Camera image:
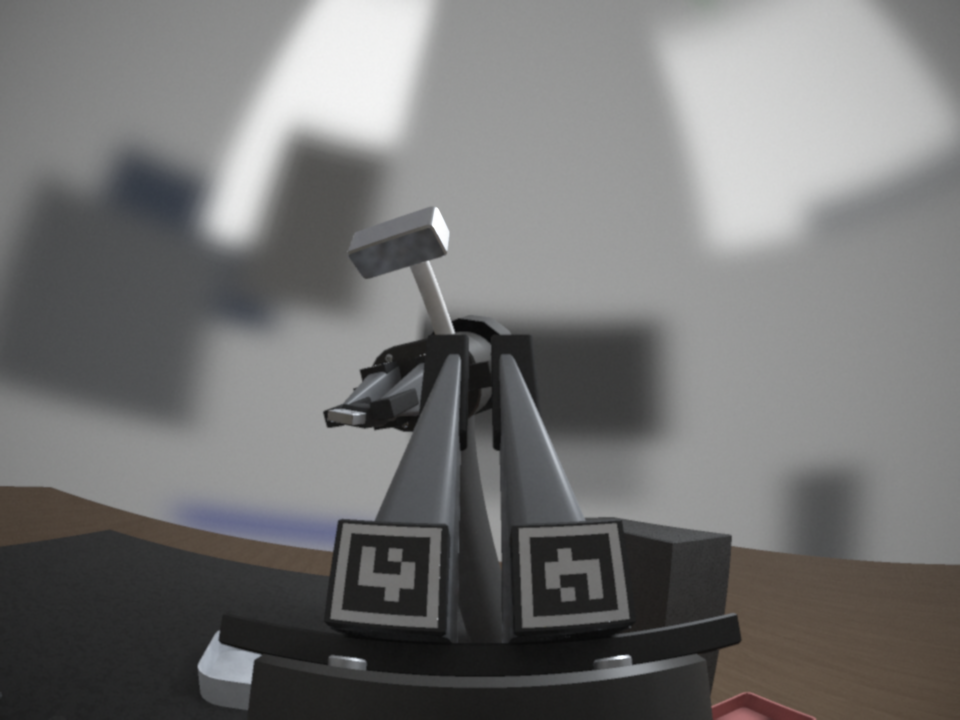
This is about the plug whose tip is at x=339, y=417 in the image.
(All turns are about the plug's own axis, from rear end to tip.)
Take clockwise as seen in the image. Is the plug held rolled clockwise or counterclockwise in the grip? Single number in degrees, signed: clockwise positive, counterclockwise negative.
17
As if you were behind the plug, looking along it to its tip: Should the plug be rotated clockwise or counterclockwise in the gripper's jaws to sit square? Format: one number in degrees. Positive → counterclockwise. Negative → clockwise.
-17
